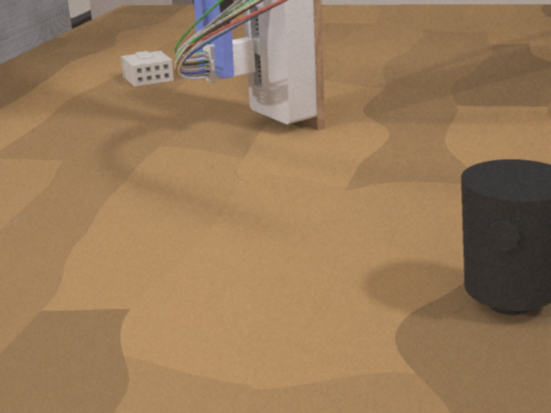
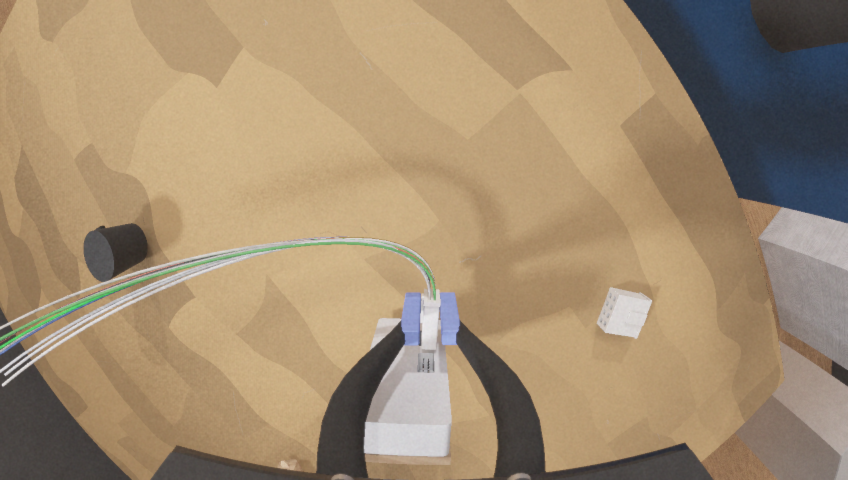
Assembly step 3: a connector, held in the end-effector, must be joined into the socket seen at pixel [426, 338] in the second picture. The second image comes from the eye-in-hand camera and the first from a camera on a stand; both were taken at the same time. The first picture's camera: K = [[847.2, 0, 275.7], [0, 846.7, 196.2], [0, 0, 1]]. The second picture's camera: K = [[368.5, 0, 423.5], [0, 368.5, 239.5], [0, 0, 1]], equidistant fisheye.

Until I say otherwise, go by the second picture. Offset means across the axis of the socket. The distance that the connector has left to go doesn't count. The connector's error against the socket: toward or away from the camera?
Toward

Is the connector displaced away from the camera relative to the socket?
No

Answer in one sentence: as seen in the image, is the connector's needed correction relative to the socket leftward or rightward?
Its needed correction is leftward.

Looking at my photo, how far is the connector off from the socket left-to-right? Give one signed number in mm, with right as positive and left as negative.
+1.3 mm

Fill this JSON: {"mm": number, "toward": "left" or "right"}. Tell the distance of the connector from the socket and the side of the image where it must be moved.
{"mm": 1.3, "toward": "left"}

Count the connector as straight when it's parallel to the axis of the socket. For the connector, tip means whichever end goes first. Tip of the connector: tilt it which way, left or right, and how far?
2.0° to the right

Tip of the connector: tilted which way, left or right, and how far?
2.0° to the left

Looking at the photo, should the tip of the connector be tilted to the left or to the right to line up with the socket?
To the right.
